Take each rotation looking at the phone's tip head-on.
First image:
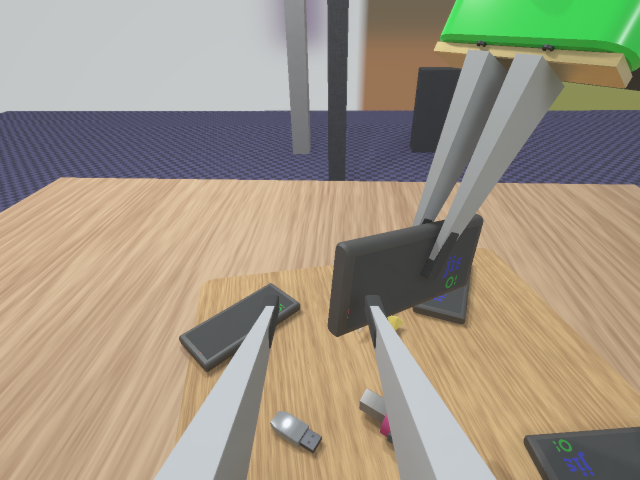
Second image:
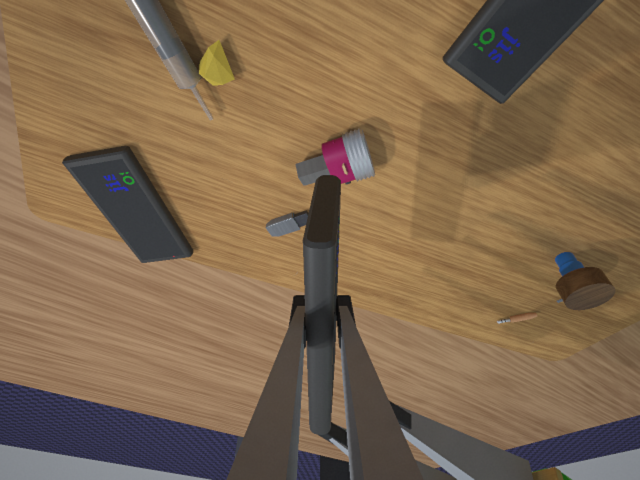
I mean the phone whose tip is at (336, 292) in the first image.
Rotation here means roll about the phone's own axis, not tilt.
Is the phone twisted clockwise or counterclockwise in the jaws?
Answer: Counterclockwise

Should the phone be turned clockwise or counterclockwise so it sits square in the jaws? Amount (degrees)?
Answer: Clockwise, 5°

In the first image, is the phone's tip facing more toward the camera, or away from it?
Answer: Toward

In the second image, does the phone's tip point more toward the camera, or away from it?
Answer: Away
